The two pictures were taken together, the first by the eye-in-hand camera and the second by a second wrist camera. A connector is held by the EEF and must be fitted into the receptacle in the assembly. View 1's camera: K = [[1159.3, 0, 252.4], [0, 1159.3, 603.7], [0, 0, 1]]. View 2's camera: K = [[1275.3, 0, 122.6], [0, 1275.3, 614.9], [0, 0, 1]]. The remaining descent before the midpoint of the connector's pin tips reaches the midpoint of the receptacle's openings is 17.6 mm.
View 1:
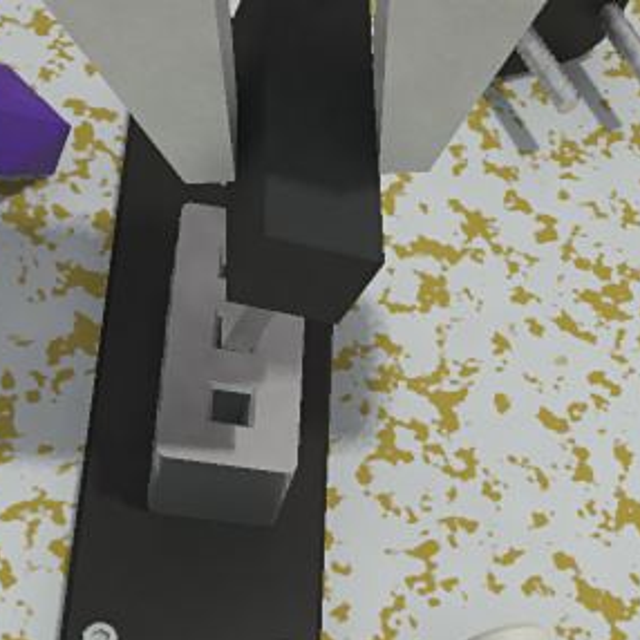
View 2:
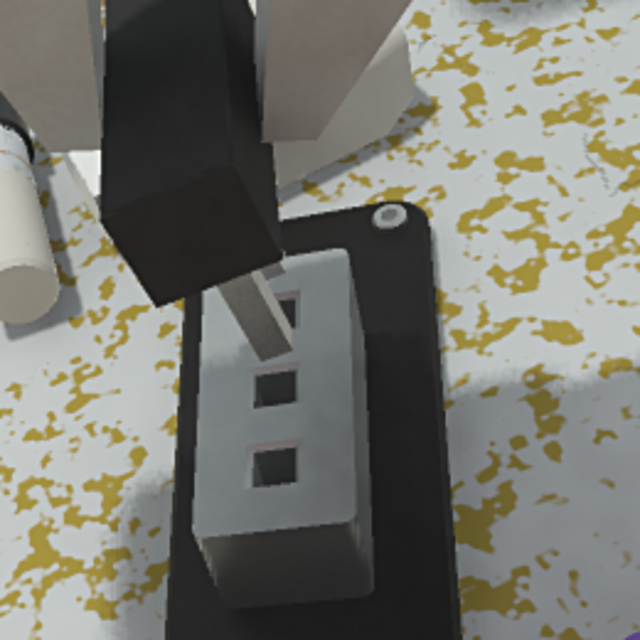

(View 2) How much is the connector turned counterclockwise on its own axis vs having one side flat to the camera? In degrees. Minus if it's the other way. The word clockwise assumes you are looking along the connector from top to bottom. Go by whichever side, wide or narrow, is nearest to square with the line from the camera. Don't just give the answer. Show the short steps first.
Across its bottom, its midline runs from (254, 273) to (284, 262)
Square to the camera, that would run from (255, 276) to (284, 259)
So it's rolled about 15° clockwise
Answer: -15
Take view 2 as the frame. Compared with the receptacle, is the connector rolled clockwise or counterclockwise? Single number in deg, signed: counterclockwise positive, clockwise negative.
5
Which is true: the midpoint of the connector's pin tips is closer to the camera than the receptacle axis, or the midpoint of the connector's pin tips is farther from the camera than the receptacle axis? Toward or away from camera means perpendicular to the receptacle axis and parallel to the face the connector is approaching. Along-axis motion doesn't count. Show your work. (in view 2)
View 2: bottom at (269, 267), receptacle at (274, 385)
View 1: bottom at (234, 254), receptacle at (237, 331)
Let g be the gap along the axis, d the offset away from view 2's camera, and s the offset to the right in view 2
s ≈ 3.1 mm
In view 2 it looks 12.4 mm out along the axis: 0.67 g + 0.74 d - 0.01 s = 12.4
In view 1 it looks 9.0 mm out along the axis: 0.6 g - 0.75 d - 0.27 s = 9.0
Solving: g = 17.5 mm, d = 0.9 mm
Answer: farther
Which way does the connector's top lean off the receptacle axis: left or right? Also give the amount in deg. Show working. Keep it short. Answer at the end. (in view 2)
Bottom at (269, 267)
20 mm back along its center line: (193, 126)
If it were straight, that would be at (230, 119)
The difference has a component of 37.5 px left
At about 10.29 px/mm, that's 37.5 / 10.29 = 3.6 mm
Its top leans asin(3.6 / 20) = 10° that way, so its bottom points right
Answer: 10 degrees left
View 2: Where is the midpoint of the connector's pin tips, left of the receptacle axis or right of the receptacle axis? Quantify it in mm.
3.1 mm right
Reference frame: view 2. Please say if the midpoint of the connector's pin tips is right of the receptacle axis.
yes
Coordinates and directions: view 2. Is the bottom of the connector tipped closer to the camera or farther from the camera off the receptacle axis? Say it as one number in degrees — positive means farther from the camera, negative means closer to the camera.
-4
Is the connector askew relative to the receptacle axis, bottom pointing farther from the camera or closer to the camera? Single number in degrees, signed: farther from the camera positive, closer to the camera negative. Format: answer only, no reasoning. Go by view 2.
-4
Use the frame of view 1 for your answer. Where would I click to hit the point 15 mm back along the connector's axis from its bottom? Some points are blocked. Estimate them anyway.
(278, 177)
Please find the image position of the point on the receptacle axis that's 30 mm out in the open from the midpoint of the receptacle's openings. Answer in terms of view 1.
(275, 178)
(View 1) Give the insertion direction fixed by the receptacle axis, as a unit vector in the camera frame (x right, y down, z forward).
[-0.16, 0.38, 0.91]
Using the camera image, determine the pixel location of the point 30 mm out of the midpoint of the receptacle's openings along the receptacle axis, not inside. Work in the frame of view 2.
(219, 195)
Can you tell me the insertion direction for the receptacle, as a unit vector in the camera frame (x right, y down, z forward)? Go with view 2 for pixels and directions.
[0.28, 0.50, 0.82]
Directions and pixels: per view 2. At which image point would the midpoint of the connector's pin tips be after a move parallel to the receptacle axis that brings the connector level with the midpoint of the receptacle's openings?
(297, 372)
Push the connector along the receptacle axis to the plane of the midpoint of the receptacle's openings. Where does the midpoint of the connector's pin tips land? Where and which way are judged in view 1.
(216, 337)
